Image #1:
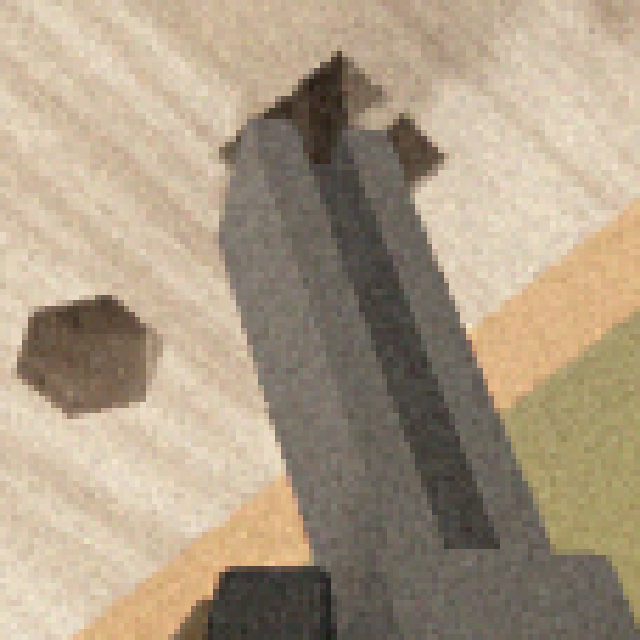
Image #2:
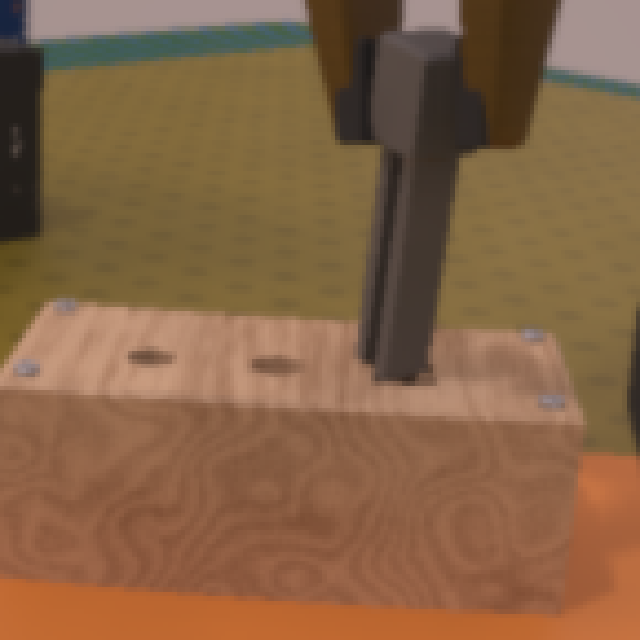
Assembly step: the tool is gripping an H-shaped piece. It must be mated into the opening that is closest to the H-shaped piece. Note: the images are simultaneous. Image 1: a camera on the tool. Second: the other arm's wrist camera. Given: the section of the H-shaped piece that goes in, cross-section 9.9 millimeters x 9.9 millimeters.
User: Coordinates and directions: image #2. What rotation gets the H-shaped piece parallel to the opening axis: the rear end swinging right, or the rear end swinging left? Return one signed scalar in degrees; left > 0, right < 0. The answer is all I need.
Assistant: 3
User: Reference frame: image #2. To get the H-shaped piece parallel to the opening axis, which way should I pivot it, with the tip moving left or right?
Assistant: right
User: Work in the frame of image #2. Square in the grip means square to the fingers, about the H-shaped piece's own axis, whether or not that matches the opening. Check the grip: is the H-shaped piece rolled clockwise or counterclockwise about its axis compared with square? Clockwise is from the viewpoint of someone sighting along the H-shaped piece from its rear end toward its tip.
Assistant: clockwise
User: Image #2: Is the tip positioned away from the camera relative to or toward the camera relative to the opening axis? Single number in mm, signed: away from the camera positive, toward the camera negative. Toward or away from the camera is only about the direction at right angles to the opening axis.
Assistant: 0.7
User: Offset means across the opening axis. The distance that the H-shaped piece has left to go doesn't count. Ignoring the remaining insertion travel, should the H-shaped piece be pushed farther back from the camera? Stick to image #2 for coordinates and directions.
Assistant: No.
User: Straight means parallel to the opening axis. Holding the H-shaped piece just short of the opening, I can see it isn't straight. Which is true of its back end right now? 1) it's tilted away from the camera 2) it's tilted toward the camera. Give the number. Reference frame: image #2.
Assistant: 2
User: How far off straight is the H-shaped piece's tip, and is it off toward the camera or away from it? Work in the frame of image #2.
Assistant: 9°, away from the camera
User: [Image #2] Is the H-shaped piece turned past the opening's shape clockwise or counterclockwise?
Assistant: counterclockwise
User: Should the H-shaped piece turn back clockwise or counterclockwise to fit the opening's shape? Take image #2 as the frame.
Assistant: clockwise
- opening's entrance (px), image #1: [332, 158]
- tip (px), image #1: [299, 181]
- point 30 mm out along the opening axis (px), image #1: [364, 413]
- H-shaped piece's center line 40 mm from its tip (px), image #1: [438, 579]
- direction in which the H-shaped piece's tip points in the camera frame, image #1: [-0.27, -0.64, 0.72]
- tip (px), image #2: [390, 365]
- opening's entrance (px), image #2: [403, 373]
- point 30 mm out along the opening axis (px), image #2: [415, 218]
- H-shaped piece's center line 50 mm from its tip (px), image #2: [425, 116]
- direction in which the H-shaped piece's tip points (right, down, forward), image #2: [-0.10, 0.91, 0.40]
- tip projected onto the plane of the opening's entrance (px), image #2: [390, 371]
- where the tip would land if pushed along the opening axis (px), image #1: [298, 172]
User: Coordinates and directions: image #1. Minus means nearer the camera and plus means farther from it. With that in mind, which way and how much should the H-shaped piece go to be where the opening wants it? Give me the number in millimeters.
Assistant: -0.9 mm
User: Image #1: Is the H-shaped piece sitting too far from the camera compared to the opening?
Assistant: Yes
